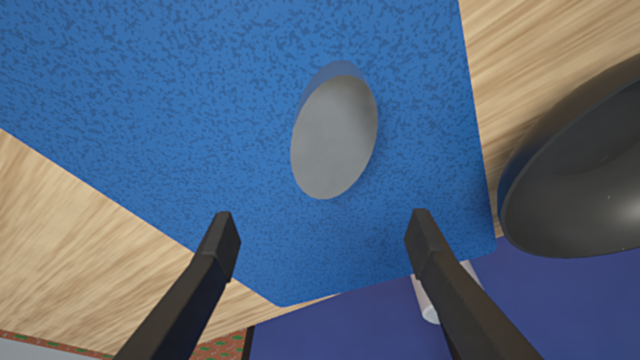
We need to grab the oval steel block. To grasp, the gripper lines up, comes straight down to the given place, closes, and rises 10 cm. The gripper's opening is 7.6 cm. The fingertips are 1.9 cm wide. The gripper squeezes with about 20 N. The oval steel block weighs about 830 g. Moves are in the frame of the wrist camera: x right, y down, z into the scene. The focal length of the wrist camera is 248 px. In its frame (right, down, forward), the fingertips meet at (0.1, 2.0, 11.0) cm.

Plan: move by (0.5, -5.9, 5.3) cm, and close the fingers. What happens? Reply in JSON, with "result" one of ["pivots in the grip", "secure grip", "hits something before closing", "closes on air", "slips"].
{"result": "secure grip"}

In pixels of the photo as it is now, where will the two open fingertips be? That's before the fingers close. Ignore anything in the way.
(272, 122) and (387, 120)

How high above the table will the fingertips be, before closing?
1.2 cm
